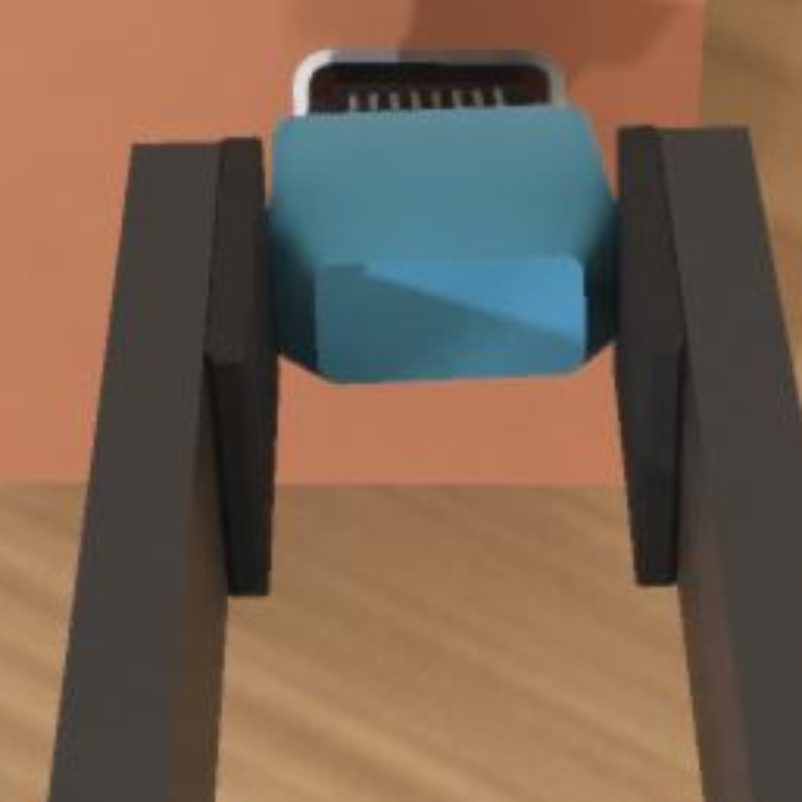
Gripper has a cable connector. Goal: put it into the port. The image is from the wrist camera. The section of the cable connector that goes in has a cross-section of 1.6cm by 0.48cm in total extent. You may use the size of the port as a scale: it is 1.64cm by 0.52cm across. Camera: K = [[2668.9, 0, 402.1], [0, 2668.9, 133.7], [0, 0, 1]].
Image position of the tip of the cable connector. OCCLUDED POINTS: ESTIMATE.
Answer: (425, 125)

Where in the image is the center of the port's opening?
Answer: (429, 98)

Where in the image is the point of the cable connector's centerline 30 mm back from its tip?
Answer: (447, 293)

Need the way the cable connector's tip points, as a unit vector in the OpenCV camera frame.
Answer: [-0.03, -0.32, 0.95]

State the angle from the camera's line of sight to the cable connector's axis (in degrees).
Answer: 18 degrees

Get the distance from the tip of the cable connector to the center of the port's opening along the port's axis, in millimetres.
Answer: 2 mm

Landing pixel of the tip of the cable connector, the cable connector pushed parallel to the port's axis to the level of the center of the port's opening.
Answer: (425, 110)

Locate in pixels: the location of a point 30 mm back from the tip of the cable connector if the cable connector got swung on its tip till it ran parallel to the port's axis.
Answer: (429, 335)

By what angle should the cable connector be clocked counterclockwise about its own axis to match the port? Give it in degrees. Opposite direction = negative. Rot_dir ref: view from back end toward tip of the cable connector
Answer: -2

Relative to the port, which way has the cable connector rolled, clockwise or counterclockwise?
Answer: Counterclockwise

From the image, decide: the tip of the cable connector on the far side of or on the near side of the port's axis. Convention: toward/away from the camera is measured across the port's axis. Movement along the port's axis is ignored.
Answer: Far side

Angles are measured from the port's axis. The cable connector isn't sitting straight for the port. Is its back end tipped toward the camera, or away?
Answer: Toward

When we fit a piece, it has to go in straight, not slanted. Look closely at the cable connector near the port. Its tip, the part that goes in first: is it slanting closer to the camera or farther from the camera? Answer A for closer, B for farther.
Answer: B

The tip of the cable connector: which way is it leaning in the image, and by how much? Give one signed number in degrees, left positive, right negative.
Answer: 2°

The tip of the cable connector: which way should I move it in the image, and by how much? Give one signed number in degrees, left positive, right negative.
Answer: -2°

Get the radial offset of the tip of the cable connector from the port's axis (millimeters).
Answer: 1 mm

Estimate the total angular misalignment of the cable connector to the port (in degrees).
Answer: 5 degrees
